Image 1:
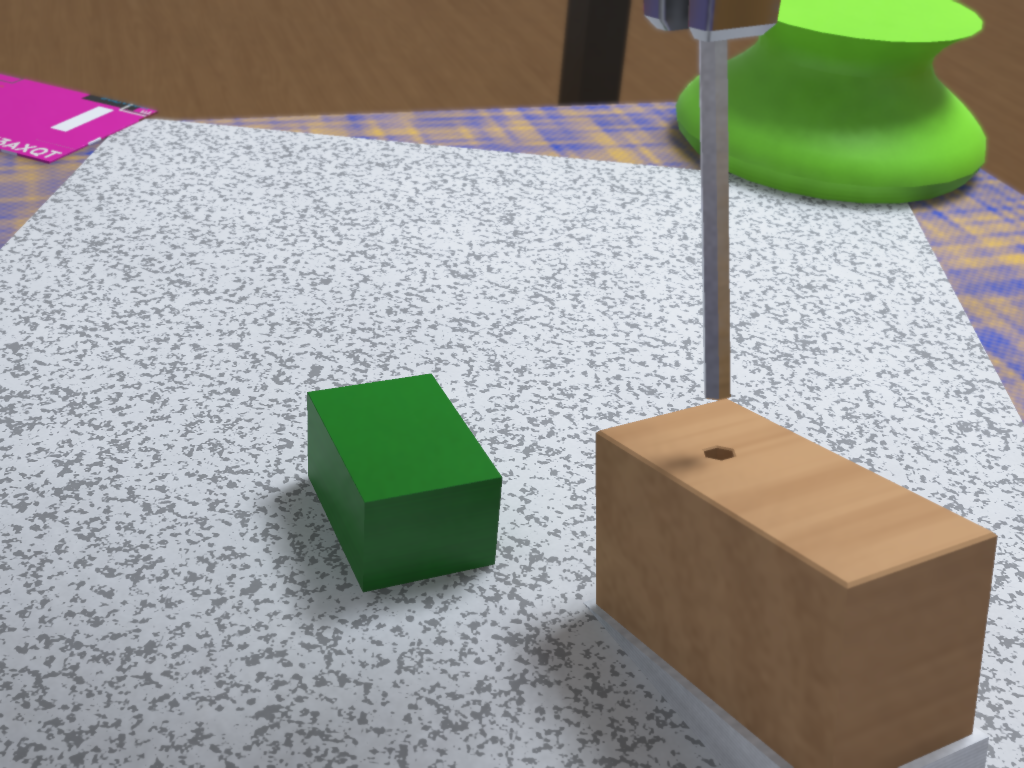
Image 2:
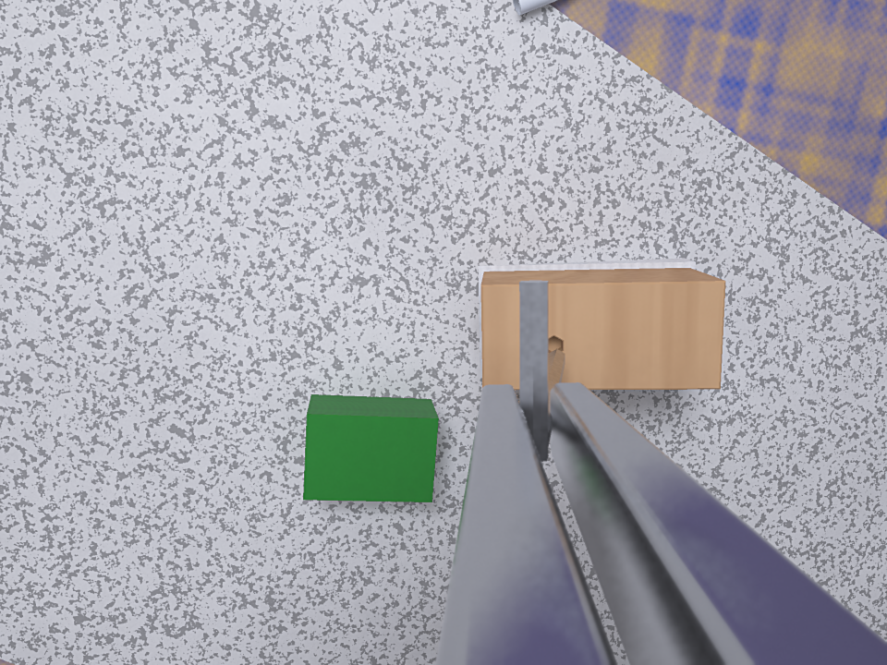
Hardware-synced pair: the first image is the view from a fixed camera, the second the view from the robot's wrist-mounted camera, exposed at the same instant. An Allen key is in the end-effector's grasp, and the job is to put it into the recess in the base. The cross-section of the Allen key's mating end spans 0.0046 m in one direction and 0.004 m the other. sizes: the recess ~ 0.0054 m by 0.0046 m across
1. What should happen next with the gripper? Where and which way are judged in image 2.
Swing the Allen key's back end 7.4° right and 2.2° down in the image, pivoting on its tip. Move the Allen key 0.8 mm up in the image. Then push it straight in.
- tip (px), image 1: (717, 397)
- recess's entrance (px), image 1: (719, 452)
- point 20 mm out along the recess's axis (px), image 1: (723, 336)
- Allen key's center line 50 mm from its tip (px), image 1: (713, 75)
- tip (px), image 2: (557, 357)
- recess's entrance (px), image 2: (553, 346)
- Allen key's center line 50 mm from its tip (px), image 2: (542, 410)
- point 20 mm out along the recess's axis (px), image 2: (560, 364)
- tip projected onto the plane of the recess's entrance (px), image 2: (553, 349)
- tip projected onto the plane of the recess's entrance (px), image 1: (715, 453)
